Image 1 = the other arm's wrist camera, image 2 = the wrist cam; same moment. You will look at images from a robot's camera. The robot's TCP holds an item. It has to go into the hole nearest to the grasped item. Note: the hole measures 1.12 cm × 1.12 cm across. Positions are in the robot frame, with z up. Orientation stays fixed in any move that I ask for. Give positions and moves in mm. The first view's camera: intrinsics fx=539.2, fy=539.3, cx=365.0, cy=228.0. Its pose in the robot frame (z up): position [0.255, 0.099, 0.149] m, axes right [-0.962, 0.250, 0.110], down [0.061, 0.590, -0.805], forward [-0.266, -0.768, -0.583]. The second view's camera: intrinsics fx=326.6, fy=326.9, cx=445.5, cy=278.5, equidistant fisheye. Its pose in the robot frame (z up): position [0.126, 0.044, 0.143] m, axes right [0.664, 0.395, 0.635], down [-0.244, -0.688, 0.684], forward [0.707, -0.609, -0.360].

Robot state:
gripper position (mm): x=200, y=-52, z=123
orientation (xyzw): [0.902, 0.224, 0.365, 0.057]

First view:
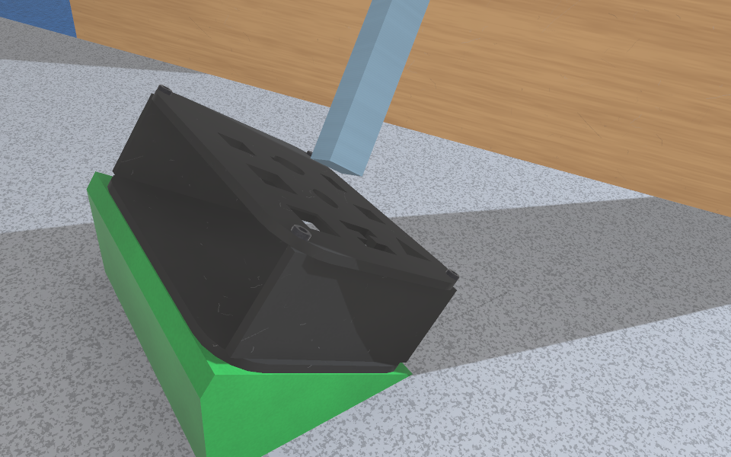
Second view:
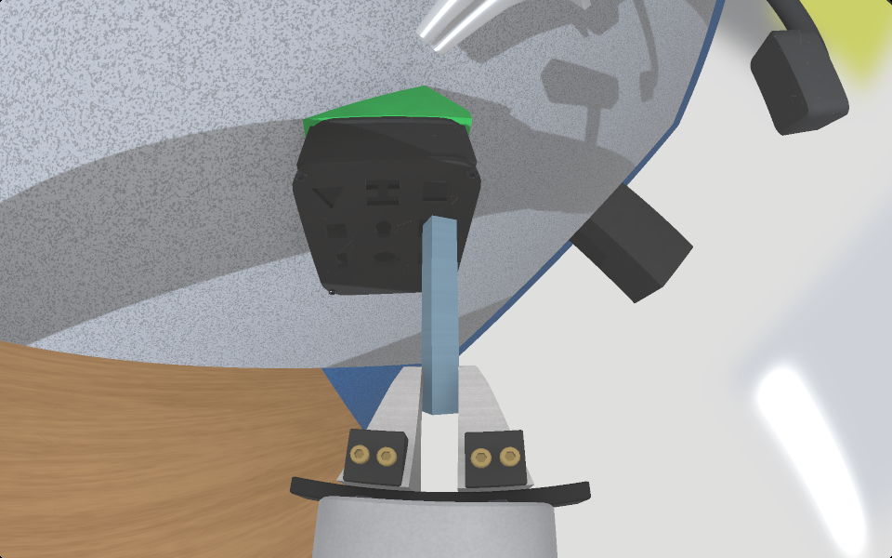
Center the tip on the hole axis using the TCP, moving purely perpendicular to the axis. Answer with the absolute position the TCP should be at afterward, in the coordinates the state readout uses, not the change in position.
x=199, y=-49, z=123

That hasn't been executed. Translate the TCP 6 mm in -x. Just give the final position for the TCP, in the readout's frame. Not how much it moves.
x=194, y=-52, z=123

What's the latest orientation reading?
[0.902, 0.224, 0.365, 0.057]
